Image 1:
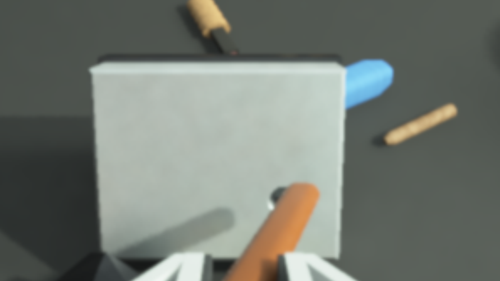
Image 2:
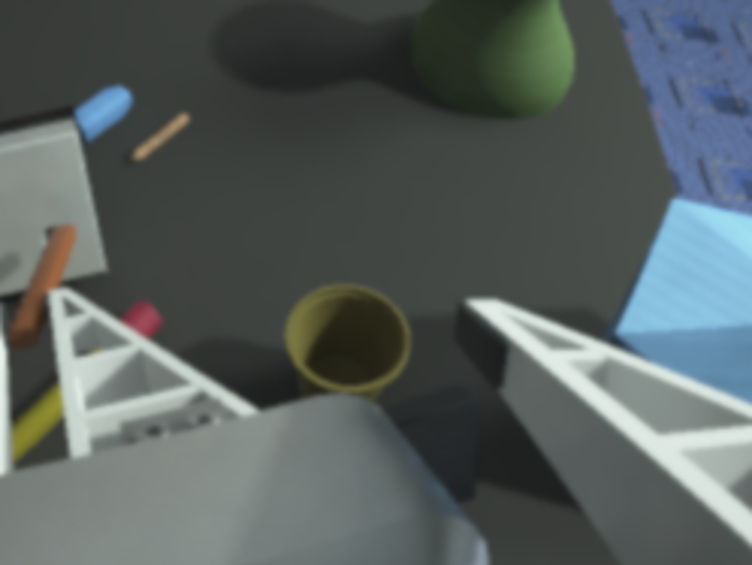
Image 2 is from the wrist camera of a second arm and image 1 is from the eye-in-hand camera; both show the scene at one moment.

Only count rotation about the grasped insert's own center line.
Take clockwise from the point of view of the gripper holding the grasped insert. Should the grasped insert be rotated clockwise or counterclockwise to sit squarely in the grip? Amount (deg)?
clockwise, 1 degree
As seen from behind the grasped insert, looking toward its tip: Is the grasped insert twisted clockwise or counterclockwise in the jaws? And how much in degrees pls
counterclockwise, 1 degree
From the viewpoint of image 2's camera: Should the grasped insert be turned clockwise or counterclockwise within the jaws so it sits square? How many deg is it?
clockwise, 1 degree
